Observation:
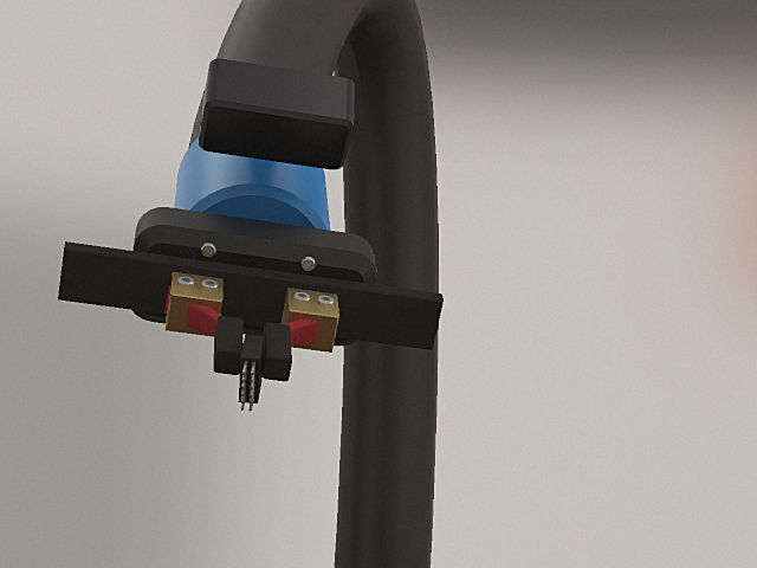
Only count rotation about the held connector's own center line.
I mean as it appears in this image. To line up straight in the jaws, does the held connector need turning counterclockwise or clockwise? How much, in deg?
6.4° clockwise

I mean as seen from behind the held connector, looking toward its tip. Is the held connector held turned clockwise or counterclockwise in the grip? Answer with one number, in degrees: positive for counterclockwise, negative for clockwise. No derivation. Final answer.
-6.4

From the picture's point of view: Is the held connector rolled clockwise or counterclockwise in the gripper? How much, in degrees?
6.4° counterclockwise

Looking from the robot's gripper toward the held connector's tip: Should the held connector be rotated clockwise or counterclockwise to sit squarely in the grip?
counterclockwise
